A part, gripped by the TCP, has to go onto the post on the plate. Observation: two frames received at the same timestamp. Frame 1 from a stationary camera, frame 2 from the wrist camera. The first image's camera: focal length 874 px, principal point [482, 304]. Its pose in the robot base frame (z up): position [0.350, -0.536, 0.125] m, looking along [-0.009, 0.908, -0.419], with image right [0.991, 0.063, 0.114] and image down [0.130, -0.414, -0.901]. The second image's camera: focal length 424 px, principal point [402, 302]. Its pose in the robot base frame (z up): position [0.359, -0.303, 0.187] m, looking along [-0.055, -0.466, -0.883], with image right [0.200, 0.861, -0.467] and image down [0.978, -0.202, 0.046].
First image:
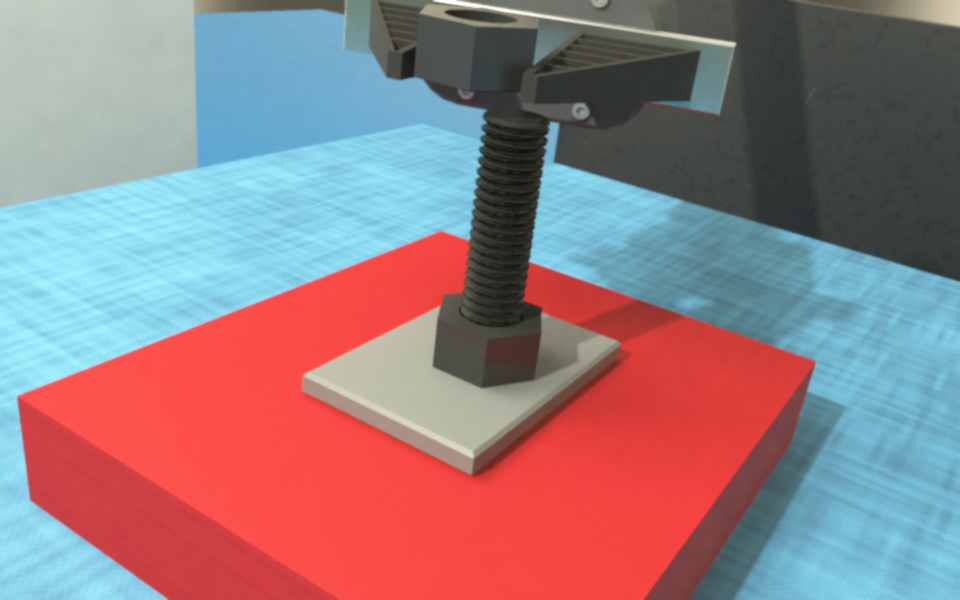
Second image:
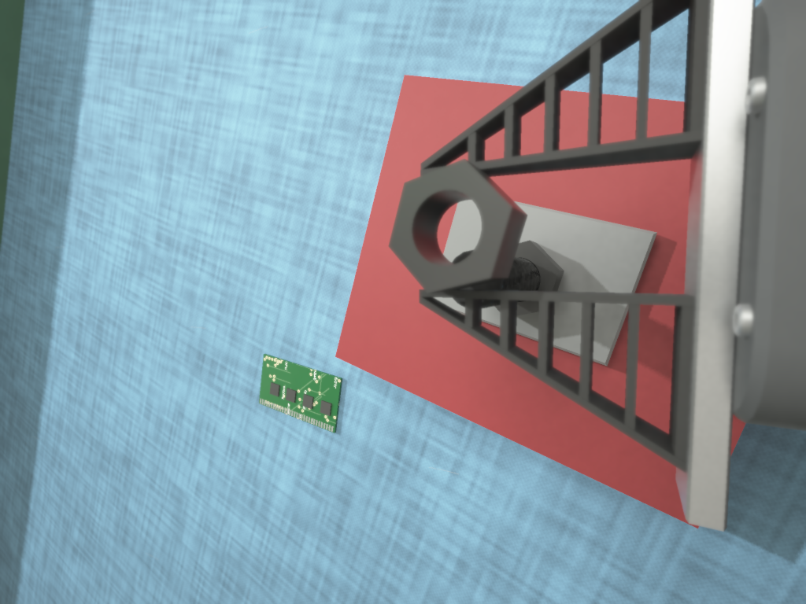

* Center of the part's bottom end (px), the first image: [474, 78]
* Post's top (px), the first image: [517, 116]
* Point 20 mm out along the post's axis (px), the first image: [529, 24]
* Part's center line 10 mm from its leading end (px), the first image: [479, 32]
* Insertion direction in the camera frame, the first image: [-0.11, 0.90, 0.42]
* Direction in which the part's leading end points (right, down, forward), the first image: [-0.11, 0.89, 0.44]
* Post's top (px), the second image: [473, 279]
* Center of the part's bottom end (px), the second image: [467, 233]
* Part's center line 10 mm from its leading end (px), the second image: [451, 229]
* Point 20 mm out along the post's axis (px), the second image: [444, 279]
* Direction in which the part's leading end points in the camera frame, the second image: [0.49, -0.05, 0.87]
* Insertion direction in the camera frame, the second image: [0.47, -0.05, 0.88]
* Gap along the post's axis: 6.6 mm
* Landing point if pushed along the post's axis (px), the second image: [476, 236]
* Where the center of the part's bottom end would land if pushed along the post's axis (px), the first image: [470, 107]
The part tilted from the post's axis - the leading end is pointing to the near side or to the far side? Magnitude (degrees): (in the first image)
1 deg to the far side
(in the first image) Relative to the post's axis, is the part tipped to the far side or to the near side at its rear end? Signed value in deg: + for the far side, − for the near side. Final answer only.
-1
